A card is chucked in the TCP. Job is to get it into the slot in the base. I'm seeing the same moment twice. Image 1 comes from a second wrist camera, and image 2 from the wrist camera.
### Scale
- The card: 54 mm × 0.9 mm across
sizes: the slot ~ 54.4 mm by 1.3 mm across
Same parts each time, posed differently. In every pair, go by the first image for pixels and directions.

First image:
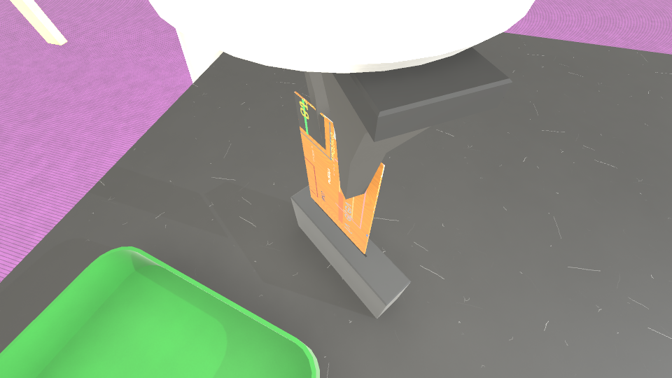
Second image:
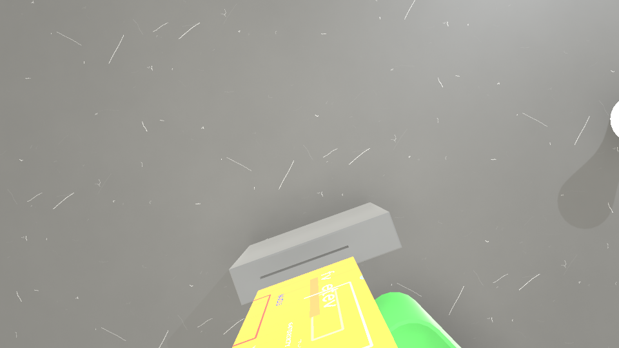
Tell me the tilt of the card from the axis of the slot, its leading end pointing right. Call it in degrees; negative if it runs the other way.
0.0

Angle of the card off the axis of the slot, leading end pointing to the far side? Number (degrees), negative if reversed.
0.0

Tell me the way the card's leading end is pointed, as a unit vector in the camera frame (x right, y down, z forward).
[0.00, 0.56, 0.83]

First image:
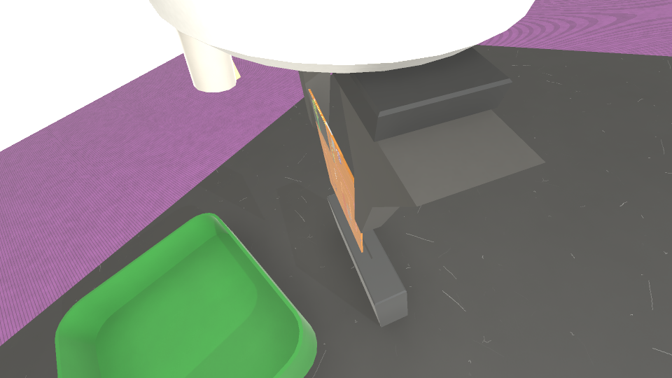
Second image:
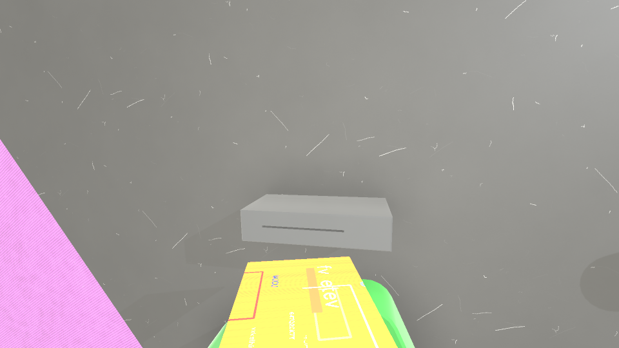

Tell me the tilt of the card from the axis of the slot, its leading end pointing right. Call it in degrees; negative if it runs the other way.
-3.1

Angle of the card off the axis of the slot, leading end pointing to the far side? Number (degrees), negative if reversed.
16.3

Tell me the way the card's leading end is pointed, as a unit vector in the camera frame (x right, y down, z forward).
[0.08, 0.44, 0.89]

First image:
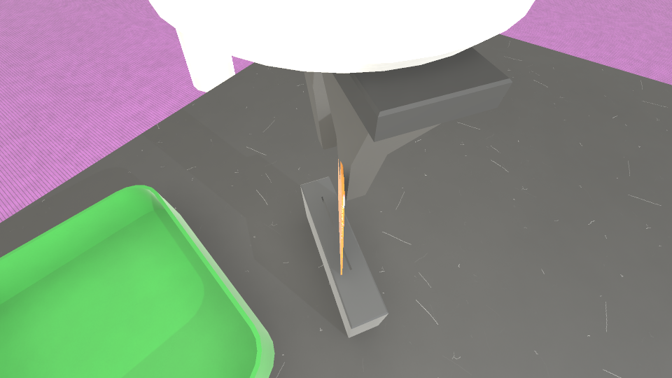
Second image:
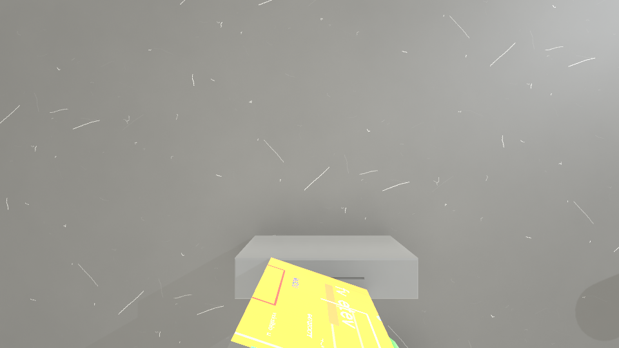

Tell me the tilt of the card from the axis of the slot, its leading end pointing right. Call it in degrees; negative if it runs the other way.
0.0

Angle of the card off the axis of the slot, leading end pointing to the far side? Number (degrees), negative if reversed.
0.0

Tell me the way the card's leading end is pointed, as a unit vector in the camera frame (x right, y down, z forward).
[0.00, 0.56, 0.83]

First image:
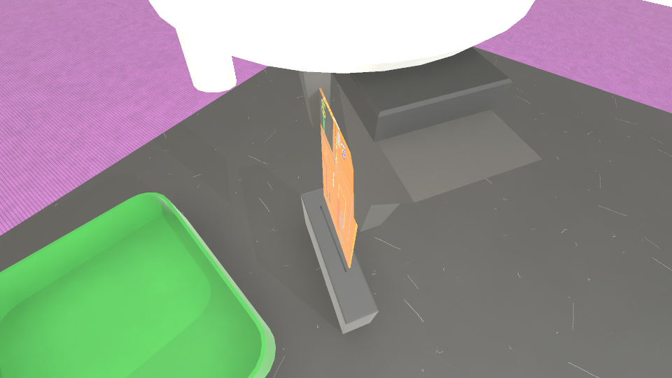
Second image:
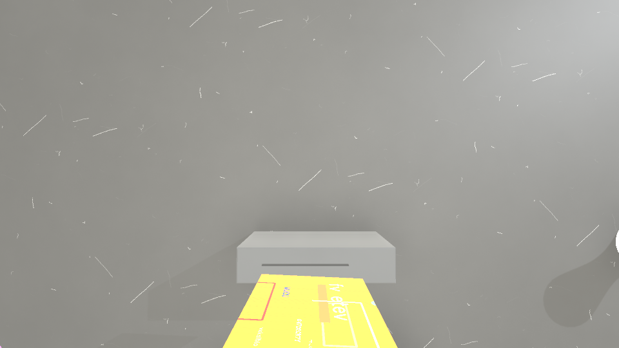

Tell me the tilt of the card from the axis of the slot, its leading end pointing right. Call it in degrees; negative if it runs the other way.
0.0

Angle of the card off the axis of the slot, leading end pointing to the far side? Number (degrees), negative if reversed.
0.0

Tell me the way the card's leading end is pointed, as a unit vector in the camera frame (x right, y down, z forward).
[-0.02, 0.57, 0.82]
